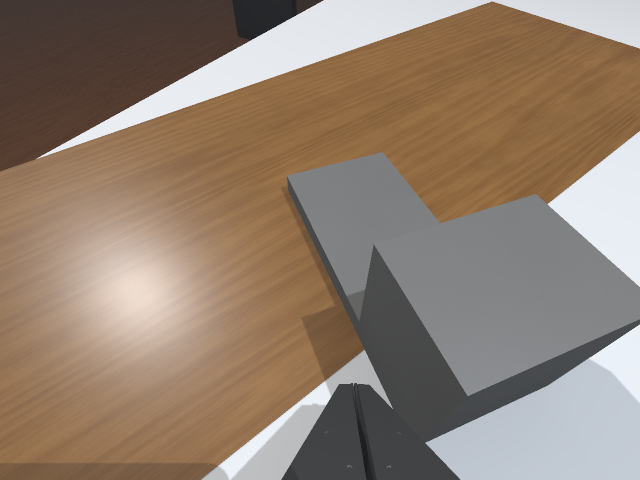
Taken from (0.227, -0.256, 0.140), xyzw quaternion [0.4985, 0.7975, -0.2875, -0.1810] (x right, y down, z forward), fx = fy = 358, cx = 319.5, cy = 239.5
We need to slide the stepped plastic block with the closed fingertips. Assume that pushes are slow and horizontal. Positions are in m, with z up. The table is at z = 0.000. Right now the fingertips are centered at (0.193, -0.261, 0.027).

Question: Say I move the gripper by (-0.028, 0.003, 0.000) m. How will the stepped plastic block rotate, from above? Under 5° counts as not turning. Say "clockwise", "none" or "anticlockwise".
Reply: none
